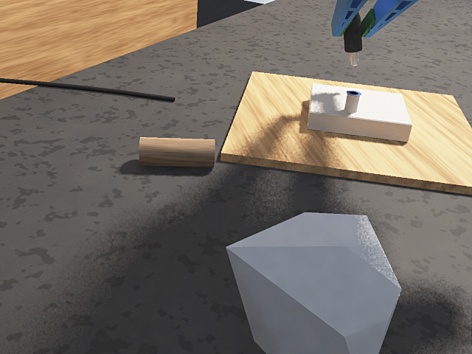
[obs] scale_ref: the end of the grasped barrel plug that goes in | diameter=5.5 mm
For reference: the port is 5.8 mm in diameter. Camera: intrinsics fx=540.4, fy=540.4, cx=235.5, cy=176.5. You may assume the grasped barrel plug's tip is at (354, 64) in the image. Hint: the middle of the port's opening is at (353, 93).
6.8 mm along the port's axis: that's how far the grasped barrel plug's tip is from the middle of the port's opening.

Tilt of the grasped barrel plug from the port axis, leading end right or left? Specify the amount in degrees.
right, 13°
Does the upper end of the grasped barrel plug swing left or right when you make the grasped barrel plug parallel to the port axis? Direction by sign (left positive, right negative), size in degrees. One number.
-13
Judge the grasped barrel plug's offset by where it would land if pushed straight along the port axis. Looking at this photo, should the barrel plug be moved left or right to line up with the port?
It should be moved right.
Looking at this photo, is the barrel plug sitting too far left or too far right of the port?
It's sitting too far left.
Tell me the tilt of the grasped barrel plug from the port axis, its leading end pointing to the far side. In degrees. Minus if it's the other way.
+5
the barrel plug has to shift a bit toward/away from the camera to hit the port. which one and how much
toward, 38.6 mm
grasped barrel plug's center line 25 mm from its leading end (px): (352, 29)
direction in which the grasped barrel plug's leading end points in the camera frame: [0.17, 0.84, 0.51]
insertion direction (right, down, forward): [-0.07, 0.87, 0.49]
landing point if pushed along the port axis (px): (352, 74)
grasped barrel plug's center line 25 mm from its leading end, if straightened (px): (361, 28)
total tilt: 14°
